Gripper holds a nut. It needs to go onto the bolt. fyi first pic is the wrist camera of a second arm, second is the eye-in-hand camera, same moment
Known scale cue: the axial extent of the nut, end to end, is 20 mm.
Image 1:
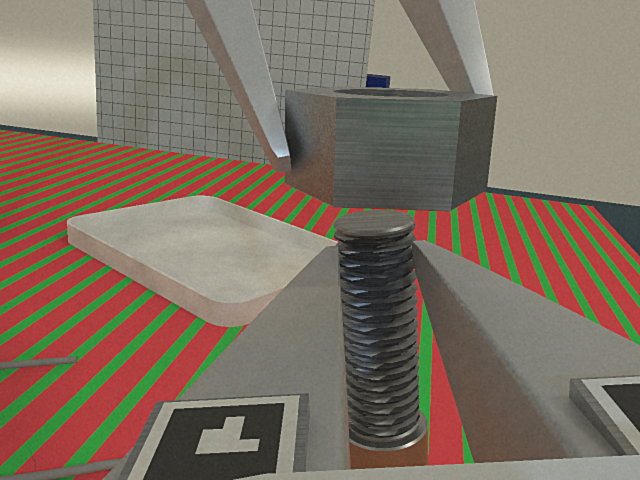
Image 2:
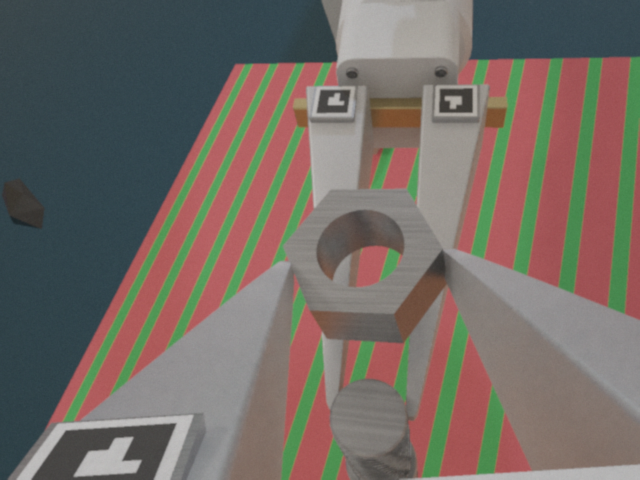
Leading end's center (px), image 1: [385, 188]
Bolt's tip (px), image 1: [373, 219]
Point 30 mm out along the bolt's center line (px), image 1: [368, 113]
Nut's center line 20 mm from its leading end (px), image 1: [390, 94]
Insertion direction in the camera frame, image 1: [0.07, 0.95, 0.30]
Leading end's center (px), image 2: [372, 281]
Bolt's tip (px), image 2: [368, 416]
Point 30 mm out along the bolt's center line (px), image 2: [359, 384]
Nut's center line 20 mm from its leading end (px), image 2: [359, 247]
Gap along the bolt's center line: 17.1 mm
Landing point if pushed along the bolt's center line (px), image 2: [375, 305]
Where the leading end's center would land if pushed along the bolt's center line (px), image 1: [388, 261]
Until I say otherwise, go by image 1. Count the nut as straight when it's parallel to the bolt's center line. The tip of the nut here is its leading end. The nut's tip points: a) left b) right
a
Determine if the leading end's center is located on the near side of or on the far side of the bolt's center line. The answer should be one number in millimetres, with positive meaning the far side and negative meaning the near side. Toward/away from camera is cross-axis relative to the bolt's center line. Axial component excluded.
-35.5
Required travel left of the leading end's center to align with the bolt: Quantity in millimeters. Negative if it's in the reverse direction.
3.2
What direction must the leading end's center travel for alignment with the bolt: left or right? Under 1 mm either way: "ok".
Left
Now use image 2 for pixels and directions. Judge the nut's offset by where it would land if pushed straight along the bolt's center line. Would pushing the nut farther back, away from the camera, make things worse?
Yes
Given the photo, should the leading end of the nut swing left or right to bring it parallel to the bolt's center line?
Left
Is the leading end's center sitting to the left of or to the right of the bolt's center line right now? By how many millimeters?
Right, 9.0 mm
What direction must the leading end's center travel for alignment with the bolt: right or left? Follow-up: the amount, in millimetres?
Left, 9.0 mm
